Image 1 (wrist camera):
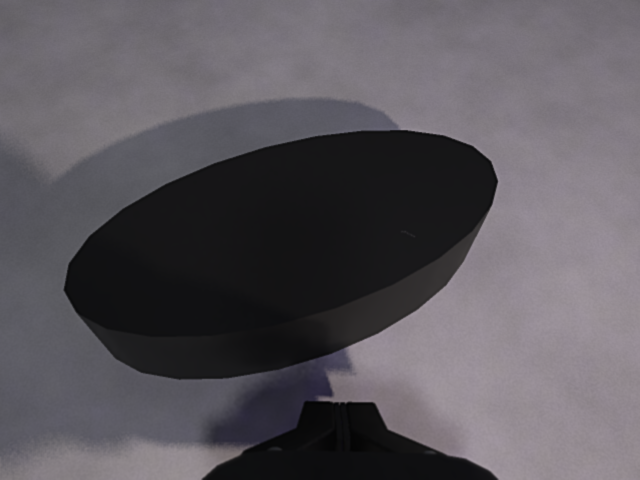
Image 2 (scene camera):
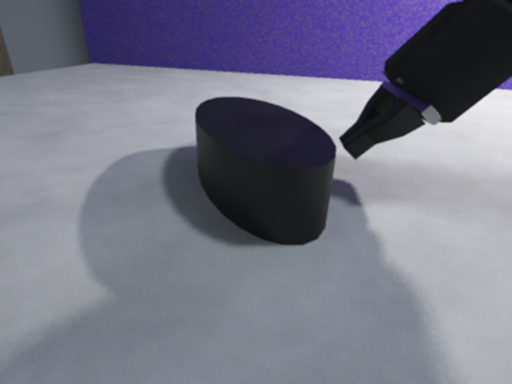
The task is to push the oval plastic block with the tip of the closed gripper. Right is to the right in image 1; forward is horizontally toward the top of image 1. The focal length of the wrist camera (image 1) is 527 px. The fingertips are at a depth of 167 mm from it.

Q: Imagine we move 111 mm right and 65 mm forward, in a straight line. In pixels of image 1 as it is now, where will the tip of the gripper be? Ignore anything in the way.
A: [620, 249]

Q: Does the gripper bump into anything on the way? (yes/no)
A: no

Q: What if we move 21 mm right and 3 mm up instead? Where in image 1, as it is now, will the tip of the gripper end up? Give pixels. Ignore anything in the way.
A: [408, 417]

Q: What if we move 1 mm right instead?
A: [343, 419]

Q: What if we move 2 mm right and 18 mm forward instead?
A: [344, 365]

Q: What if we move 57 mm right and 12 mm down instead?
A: [505, 429]
